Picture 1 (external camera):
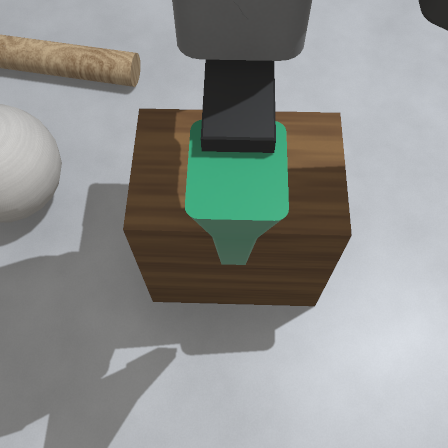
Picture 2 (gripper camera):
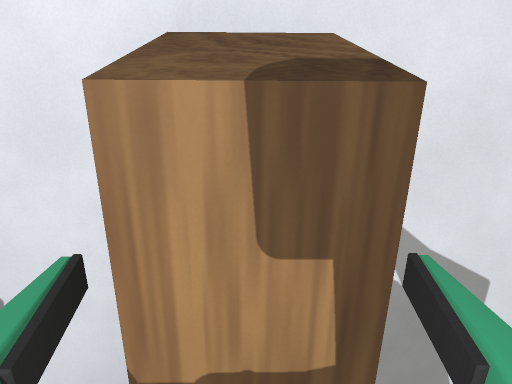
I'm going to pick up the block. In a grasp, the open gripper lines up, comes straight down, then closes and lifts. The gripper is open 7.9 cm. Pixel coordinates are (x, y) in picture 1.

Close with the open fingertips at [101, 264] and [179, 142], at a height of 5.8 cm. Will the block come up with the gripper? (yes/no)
no
